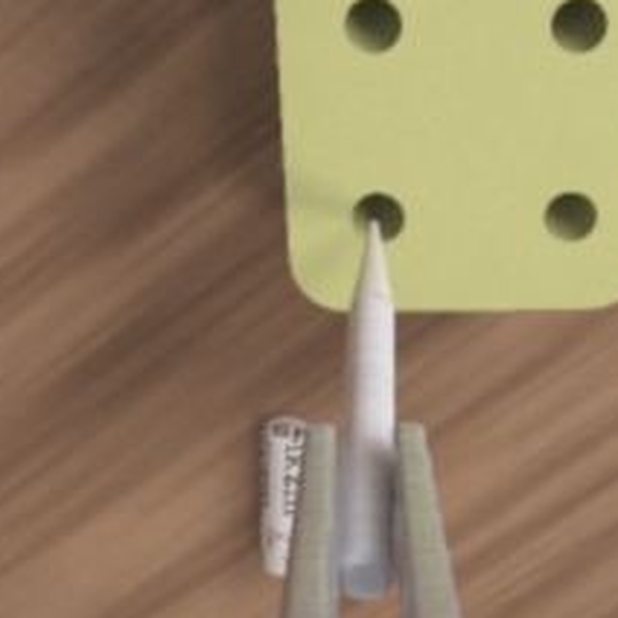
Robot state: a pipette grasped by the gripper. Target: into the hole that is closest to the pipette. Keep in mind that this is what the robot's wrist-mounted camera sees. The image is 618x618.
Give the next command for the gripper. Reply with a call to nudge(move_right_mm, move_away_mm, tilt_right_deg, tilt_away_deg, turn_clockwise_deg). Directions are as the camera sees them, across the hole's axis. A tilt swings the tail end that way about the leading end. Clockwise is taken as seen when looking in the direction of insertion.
nudge(0.7, 0.0, 0, 0, 0)
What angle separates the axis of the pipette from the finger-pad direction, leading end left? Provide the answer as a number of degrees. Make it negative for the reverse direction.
-1.7
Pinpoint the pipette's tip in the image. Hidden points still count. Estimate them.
[373, 224]
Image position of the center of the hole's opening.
[377, 218]
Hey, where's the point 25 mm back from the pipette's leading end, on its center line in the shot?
[371, 289]
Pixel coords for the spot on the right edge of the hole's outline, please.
[405, 219]
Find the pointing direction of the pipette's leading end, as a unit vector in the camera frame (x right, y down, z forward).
[-0.06, -0.51, 0.86]
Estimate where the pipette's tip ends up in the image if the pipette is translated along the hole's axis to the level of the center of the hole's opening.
[373, 217]
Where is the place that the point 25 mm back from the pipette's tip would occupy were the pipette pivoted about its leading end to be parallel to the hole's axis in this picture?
[371, 289]
